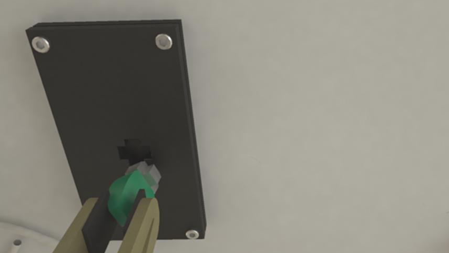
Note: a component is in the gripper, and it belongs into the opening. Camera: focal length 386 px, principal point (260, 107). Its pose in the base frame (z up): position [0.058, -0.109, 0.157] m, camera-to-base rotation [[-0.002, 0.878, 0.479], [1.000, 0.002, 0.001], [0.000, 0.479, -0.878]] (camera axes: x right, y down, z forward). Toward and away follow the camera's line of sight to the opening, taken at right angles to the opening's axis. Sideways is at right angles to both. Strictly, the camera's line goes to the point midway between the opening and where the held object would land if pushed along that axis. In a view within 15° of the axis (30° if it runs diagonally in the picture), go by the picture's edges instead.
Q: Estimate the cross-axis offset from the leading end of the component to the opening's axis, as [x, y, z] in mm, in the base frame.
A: [-7.7, -5.7, 0.0]
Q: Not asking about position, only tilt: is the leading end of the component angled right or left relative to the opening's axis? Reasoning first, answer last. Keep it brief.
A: Leading end at (146, 172)
30 mm back along its center line: (120, 215)
If it were straight, that would be at (127, 219)
The difference has a component of 7.6 px left
At about 2.61 px/mm, that's 7.6 / 2.61 = 2.9 mm
Its rear end leans asin(2.9 / 30) = 6° that way, so its leading end points right
Answer: right
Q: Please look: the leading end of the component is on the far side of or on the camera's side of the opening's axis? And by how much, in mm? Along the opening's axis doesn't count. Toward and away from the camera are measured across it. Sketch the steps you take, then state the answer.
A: Leading end at (146, 172), opening at (134, 153)
Gap along the axis ≈ 4.3 mm
Pushed straight in, it lands at (149, 166)
Its miss has a component of 7.2 px away from the camera
Scale that way ≈ 1.7 px/mm
Offset = 7.2 / 1.7 = 4.2 mm
Answer: 4.2 mm to the far side
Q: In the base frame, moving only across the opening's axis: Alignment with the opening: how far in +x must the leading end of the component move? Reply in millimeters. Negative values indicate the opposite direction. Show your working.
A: Move right ≈ -8.6 mm, along [0.45, 0.89, 0.00]
Move away from the camera ≈ -4.3 mm, along [0.89, -0.45, 0.00]
x: -8.6 × 0.45 + -4.3 × 0.89 = -7.7 mm
Answer: -7.7
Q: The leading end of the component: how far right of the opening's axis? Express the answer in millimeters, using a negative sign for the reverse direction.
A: 8.6
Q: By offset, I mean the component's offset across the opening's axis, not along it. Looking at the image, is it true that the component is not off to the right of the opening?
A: No
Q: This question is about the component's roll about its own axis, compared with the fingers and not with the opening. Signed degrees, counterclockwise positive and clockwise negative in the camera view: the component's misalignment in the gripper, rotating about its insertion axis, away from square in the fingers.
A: 27°
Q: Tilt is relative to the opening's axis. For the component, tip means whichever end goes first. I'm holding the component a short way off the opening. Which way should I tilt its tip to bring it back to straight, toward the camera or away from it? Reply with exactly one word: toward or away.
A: toward
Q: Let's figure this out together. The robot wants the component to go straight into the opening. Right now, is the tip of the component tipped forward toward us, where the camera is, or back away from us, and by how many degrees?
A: Back away from us, 2 degrees.
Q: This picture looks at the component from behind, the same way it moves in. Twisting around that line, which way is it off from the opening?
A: Counterclockwise.
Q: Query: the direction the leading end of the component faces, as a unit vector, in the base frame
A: [0.08, 0.07, -0.99]
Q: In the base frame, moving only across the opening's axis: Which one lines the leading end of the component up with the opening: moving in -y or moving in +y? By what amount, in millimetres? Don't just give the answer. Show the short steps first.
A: Move right ≈ -8.6 mm, along [0.45, 0.89, 0.00]
Move away from the camera ≈ -4.3 mm, along [0.89, -0.45, 0.00]
y: -8.6 × 0.89 + -4.3 × -0.45 = -5.7 mm
Answer: 5.7 mm -y
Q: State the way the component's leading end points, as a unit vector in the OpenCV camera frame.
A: [0.07, -0.40, 0.91]
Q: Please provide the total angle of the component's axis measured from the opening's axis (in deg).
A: 6
